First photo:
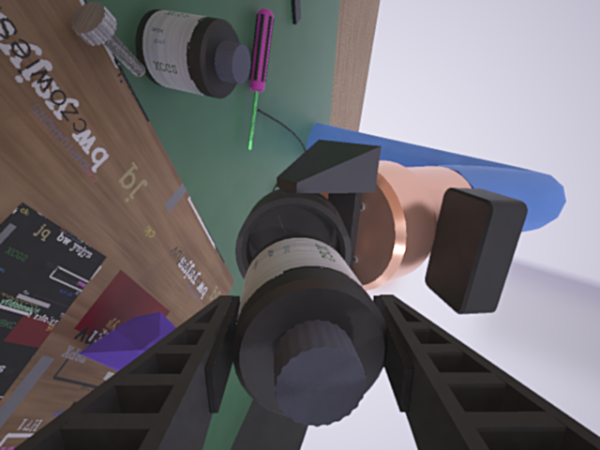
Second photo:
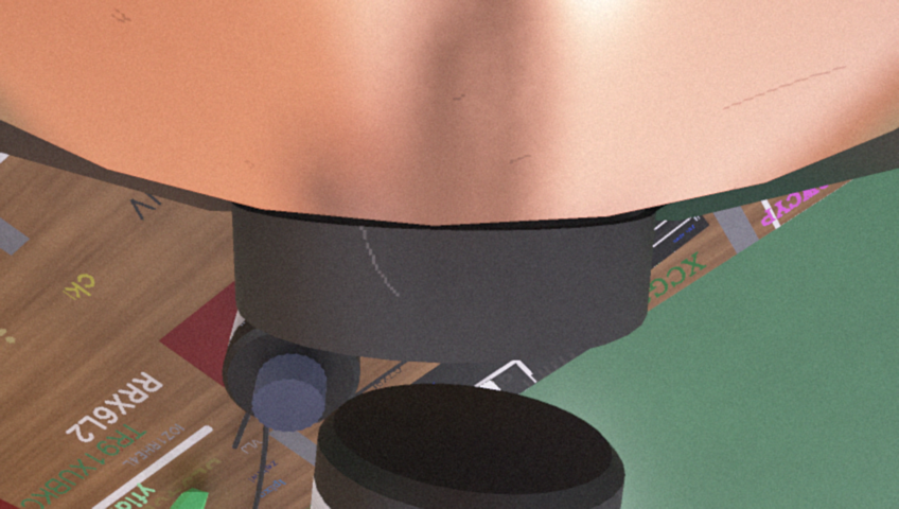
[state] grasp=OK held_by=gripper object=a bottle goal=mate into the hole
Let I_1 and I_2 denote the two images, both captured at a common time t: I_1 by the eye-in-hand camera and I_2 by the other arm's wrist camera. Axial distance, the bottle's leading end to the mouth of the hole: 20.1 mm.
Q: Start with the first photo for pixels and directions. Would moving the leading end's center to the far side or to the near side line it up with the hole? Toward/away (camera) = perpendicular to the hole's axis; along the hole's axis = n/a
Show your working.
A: The first photo: leading end at (296, 283), hole at (293, 254)
The second photo: leading end at (471, 427), hole at (442, 290)
Let g be the gap along the axis, d the offset away from the first photo's camera, and s the offset to the right in the first photo
s ≈ 2.0 mm
In the first photo it looks 12.2 mm out along the axis: 0.39 g + 0.92 d - 0.02 s = 12.2
In the second photo it looks 20.0 mm out along the axis: 0.97 g + 0.01 d + 0.25 s = 20.0
Solving: g = 20.1 mm, d = 4.8 mm
Answer: near side
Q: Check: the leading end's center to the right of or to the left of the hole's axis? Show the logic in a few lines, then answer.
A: Leading end at (296, 283), hole at (293, 254)
Gap along the axis ≈ 20.1 mm
Pushed straight in, it lands at (296, 263)
Its miss has a component of 4.0 px right
Scale that way ≈ 2.03 px/mm
Offset = 4.0 / 2.03 = 2.0 mm
Answer: right
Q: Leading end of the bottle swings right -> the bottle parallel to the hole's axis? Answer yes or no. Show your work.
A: Leading end at (296, 283)
50 mm back along its center line: (313, 356)
If it were straight, that would be at (294, 368)
The difference has a component of 18.8 px right
At about 3.6 px/mm, that's 18.8 / 3.6 = 5.2 mm
Its tail end leans asin(5.2 / 50) = 6° that way, so its leading end points left
Answer: yes
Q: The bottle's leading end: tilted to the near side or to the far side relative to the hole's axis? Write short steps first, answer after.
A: Leading end at (296, 283)
50 mm back along its center line: (313, 356)
If it were straight, that would be at (294, 368)
The difference has a component of 11.6 px to the near side
At about 2.97 px/mm, that's 11.6 / 2.97 = 3.9 mm
Its tail end leans asin(3.9 / 50) = 4° that way, so its leading end points to the far side
Answer: far side
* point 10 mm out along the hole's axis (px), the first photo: (292, 262)
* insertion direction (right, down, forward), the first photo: [0.00, -0.30, 0.95]
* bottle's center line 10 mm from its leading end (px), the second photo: (464, 491)
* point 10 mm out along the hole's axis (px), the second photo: (440, 356)
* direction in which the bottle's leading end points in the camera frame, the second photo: [0.10, -0.99, -0.09]
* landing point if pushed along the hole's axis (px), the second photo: (475, 295)
